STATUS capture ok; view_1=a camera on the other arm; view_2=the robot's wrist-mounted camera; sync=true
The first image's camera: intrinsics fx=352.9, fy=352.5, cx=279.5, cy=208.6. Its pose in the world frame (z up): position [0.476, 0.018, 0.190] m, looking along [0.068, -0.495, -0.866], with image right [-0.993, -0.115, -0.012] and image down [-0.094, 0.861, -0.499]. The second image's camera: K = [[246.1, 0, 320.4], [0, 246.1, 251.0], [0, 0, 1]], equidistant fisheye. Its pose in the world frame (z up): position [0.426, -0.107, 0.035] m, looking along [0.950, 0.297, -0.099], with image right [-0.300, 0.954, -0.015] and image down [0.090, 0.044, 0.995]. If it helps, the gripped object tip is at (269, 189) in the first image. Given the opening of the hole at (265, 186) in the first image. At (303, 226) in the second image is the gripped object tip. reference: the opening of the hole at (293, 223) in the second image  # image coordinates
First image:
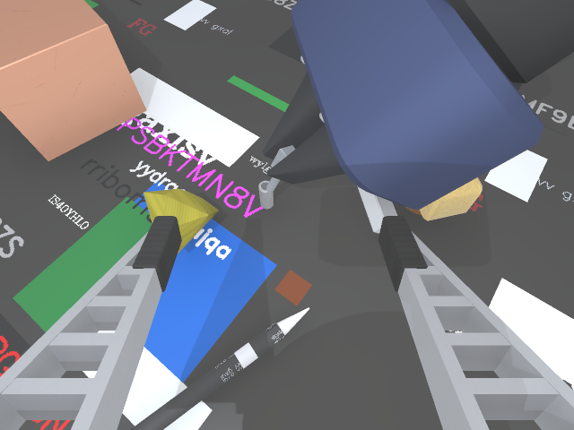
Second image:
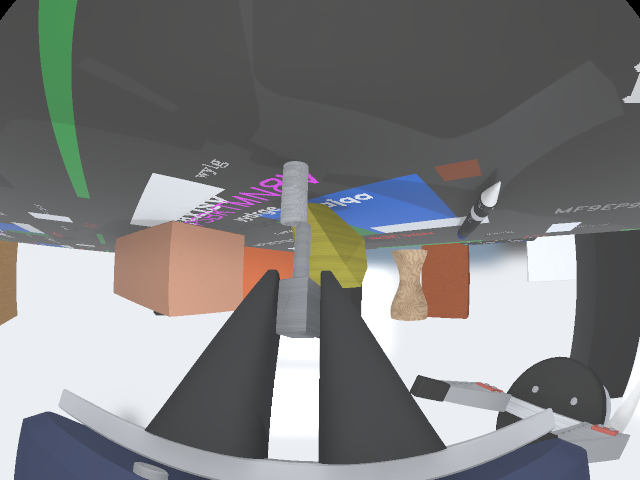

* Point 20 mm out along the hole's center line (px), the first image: (263, 165)
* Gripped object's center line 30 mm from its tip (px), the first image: (289, 155)
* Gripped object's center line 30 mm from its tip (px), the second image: (298, 327)
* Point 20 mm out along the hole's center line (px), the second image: (291, 289)
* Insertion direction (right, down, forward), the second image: [0.02, -0.99, 0.10]
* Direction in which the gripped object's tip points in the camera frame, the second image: [0.01, -0.89, 0.46]
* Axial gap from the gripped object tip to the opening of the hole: 0.11 cm
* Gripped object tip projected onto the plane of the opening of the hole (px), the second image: (303, 222)
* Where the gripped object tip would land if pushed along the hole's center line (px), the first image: (269, 190)
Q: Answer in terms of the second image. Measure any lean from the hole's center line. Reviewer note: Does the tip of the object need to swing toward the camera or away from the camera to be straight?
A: The tip needs to swing 21.7° toward the camera.
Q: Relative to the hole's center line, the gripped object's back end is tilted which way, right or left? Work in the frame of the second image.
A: Left
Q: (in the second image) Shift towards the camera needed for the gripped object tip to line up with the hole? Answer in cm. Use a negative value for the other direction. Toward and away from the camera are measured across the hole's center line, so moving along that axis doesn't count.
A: -0.23
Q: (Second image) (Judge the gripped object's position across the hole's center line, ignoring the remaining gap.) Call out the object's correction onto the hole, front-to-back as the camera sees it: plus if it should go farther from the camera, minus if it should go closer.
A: +2.3 mm
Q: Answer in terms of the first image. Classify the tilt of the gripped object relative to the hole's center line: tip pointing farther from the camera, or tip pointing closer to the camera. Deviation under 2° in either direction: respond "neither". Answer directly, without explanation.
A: Closer
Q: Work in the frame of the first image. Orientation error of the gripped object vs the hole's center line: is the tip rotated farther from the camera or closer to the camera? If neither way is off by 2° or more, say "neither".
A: Closer
